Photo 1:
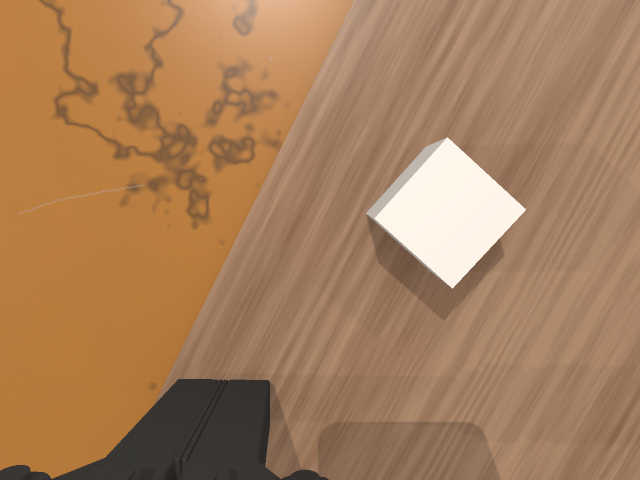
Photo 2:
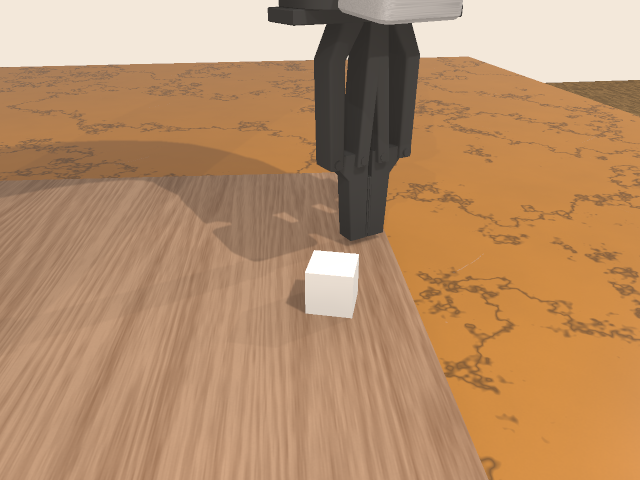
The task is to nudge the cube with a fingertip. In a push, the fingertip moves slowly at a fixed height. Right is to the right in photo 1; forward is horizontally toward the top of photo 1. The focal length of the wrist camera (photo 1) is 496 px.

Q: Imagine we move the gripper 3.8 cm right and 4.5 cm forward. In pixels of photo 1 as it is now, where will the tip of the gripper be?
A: (387, 214)

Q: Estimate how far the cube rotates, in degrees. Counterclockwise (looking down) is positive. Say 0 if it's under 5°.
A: -16

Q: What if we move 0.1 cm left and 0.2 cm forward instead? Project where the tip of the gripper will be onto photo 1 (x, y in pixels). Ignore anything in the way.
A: (220, 395)
